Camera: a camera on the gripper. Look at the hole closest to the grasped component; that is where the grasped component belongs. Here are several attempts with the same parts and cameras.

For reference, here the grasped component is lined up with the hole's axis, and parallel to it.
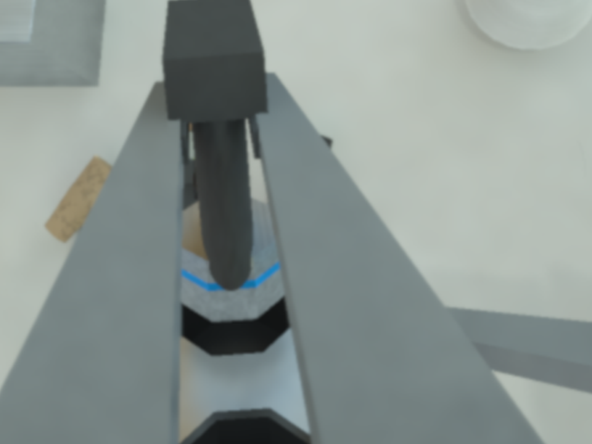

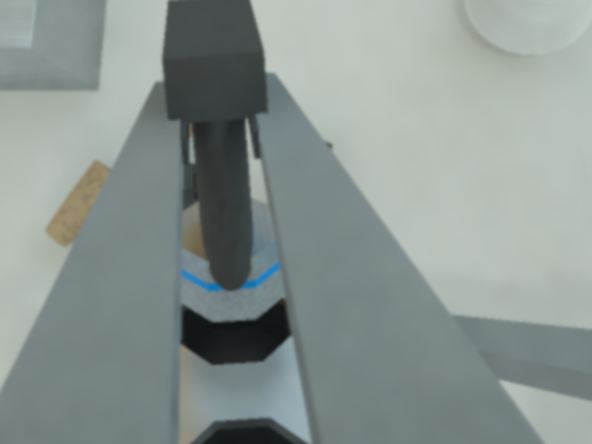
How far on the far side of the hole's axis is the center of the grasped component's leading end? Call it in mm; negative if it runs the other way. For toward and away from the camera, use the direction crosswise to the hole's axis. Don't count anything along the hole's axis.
0
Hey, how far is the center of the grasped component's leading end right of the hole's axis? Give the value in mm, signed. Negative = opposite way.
0
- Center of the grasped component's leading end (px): (231, 285)

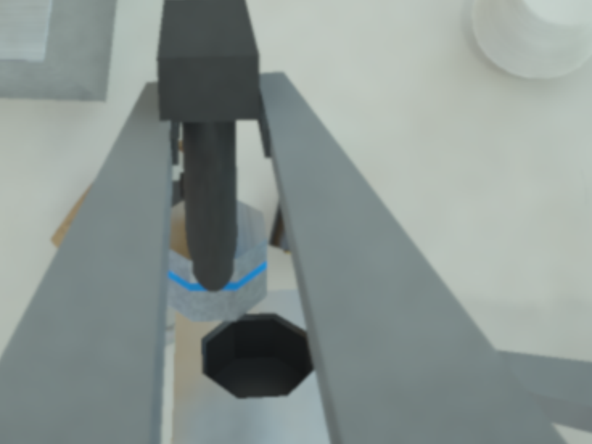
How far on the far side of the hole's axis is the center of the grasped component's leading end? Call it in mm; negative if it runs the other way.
-1
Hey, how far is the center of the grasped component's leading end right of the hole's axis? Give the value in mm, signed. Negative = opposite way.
-9
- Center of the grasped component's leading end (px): (212, 286)

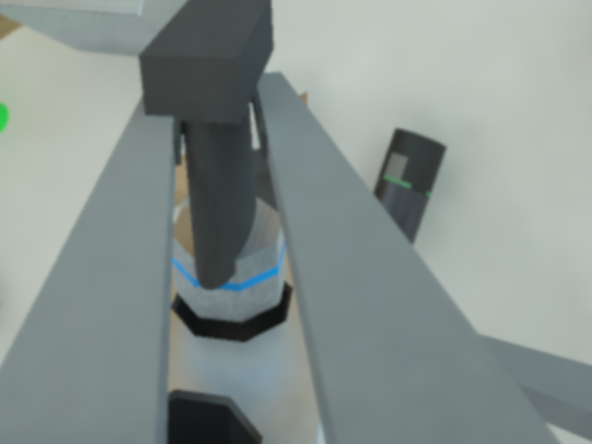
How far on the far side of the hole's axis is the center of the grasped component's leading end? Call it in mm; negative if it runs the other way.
0
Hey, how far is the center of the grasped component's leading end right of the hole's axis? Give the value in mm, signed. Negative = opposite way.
0
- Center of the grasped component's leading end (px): (231, 285)
